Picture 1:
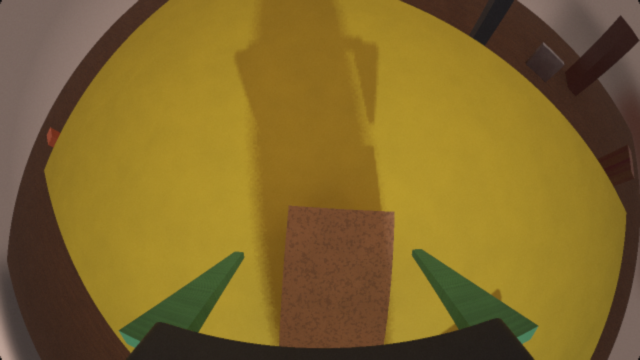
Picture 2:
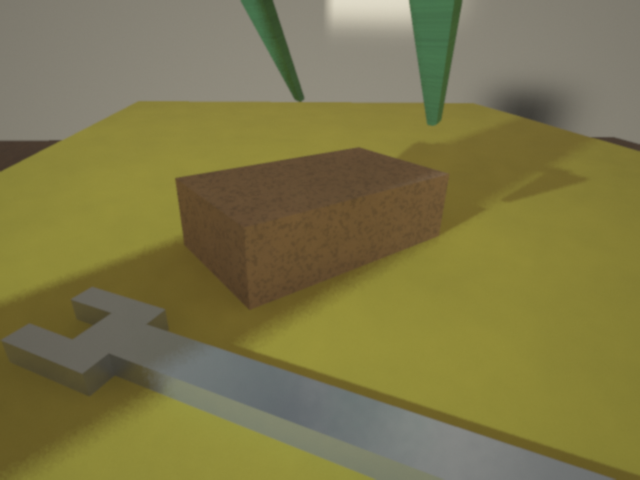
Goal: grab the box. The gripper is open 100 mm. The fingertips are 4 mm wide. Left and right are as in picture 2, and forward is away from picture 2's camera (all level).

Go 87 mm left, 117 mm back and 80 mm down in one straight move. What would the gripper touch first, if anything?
The box
